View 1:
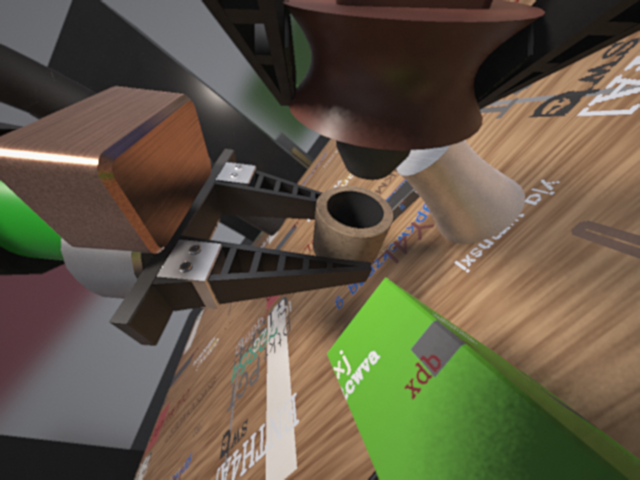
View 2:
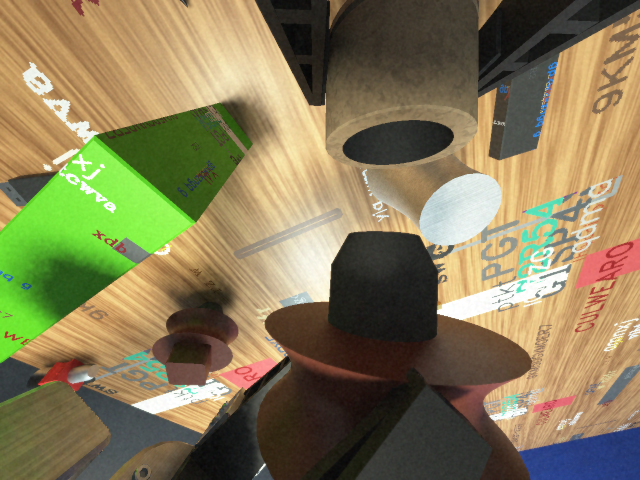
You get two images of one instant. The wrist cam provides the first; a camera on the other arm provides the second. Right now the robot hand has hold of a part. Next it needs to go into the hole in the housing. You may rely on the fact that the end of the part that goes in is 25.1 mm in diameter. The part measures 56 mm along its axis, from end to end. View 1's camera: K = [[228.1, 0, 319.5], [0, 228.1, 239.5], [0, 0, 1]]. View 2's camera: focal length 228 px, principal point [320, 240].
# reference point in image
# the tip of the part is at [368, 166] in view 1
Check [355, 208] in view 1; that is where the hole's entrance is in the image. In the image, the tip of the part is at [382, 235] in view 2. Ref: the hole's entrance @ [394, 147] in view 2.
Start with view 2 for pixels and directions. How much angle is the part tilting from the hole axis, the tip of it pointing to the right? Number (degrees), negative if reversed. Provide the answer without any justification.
1

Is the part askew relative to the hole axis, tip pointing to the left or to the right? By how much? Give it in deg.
1 deg right

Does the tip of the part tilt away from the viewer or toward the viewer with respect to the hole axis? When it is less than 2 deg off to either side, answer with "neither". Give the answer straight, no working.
Away

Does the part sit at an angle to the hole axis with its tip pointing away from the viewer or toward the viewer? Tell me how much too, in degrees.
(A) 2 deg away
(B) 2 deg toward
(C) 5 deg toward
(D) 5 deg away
D
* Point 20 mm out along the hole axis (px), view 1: [366, 167]
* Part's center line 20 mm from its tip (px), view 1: [380, 106]
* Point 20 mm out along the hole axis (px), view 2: [393, 226]
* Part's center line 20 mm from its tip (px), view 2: [379, 317]
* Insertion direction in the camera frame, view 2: [0.01, -1.00, 0.01]
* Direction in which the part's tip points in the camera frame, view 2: [0.06, -0.99, 0.08]
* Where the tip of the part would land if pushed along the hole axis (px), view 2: [383, 147]
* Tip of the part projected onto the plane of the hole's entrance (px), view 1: [355, 211]
